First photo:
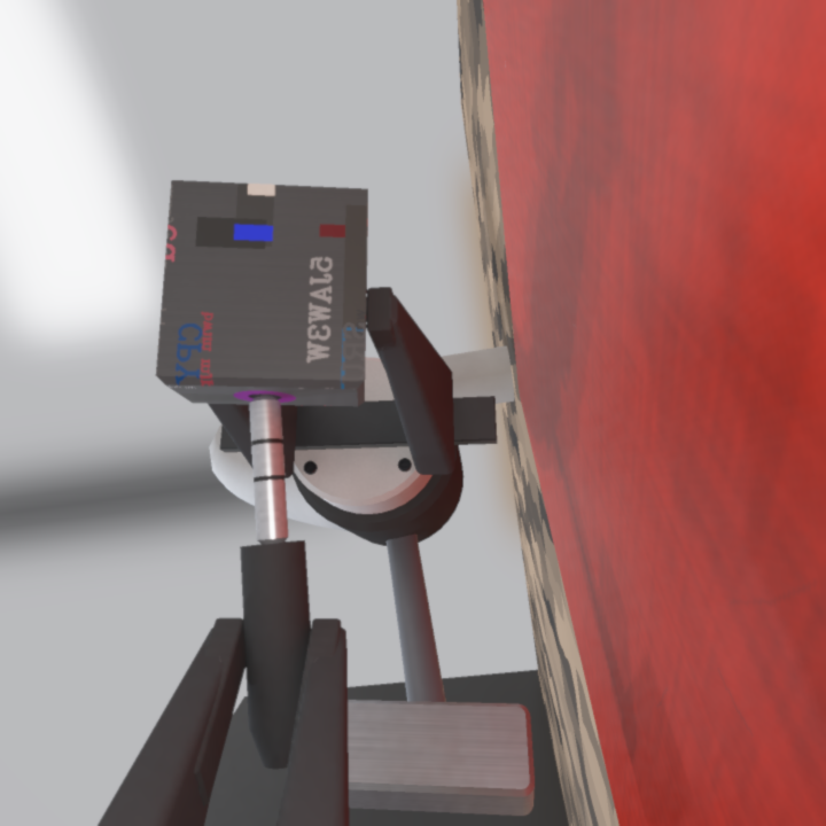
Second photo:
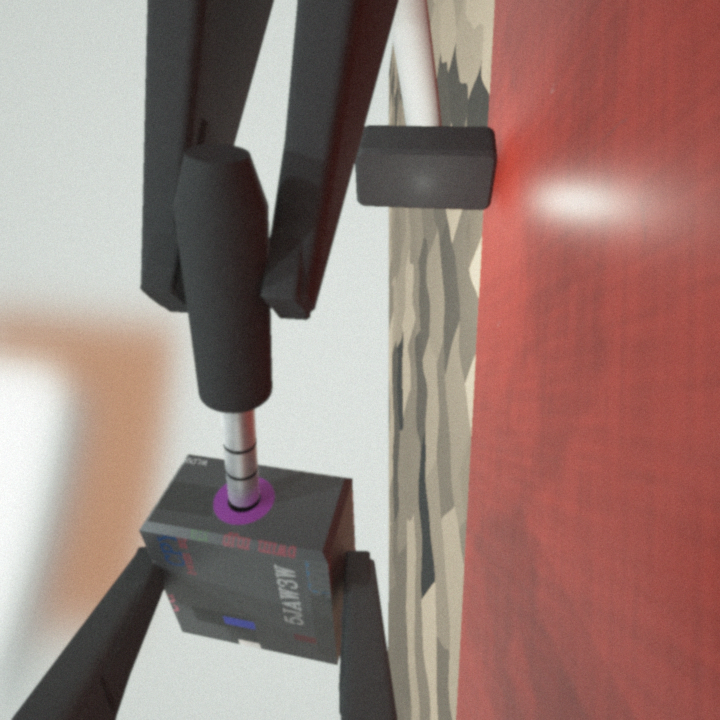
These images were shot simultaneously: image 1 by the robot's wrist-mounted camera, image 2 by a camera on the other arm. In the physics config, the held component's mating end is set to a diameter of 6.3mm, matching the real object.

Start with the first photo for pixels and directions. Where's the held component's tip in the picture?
(264,398)
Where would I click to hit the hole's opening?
(265,396)
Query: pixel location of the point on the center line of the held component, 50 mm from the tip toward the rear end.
(278,646)
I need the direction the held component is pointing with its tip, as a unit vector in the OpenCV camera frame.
[-0.10, -0.98, 0.17]
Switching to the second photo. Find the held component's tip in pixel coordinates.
(244,497)
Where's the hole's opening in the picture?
(244,499)
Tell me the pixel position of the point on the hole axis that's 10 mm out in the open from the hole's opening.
(236,466)
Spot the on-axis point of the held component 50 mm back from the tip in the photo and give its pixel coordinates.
(228,290)
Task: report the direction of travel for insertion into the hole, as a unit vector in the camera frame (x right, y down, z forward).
[0.02, 0.81, 0.59]
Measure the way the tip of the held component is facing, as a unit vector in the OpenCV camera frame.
[-0.08, 0.80, 0.60]
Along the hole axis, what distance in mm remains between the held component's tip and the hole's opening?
0 mm
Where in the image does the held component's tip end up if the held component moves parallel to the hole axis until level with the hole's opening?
(244,498)
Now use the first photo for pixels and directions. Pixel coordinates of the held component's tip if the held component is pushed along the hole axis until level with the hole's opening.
(264,396)
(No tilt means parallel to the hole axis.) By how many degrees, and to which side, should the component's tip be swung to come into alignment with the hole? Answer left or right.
6 degrees, right
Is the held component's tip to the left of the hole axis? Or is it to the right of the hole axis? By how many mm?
0 mm
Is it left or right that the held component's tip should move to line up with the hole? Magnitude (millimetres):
0 mm
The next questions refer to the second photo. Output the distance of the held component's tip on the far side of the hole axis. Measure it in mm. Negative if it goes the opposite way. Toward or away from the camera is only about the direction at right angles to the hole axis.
0
